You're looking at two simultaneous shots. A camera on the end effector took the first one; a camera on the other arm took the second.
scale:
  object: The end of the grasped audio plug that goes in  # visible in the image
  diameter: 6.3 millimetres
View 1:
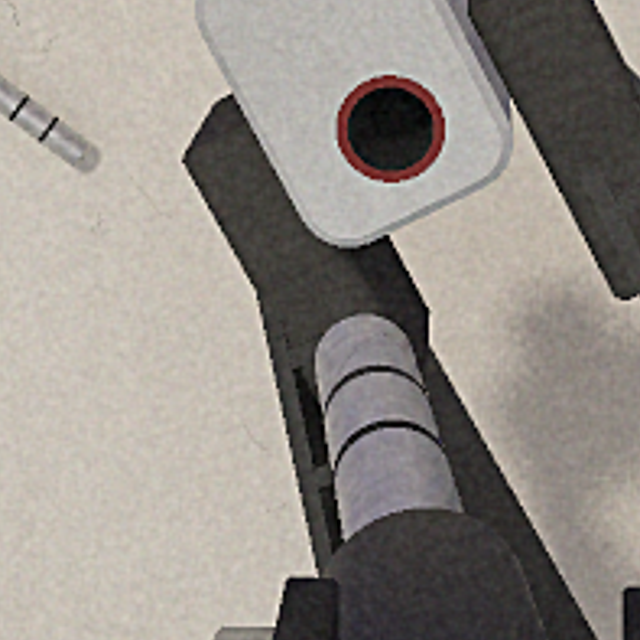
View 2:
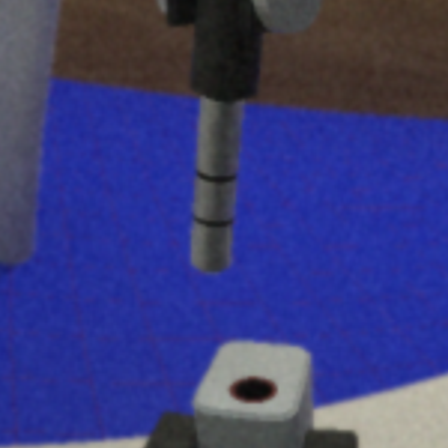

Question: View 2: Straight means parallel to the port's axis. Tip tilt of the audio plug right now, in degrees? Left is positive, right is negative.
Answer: +6°
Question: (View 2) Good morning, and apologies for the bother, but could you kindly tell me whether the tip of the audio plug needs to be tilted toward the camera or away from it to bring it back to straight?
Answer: Toward
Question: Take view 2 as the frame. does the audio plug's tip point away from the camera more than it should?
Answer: yes
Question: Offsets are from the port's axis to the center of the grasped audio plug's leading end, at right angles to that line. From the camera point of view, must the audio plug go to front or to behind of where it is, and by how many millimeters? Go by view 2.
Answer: To behind, 5.5 mm
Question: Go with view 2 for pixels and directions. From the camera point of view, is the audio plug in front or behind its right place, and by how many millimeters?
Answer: In front, 5.5 mm
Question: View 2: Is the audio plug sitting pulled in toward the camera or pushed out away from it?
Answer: Pulled in toward the camera, 5.5 mm.
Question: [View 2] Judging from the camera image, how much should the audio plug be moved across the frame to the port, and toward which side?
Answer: 5.6 mm toward the right
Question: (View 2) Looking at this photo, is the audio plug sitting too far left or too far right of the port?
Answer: It's sitting too far left.
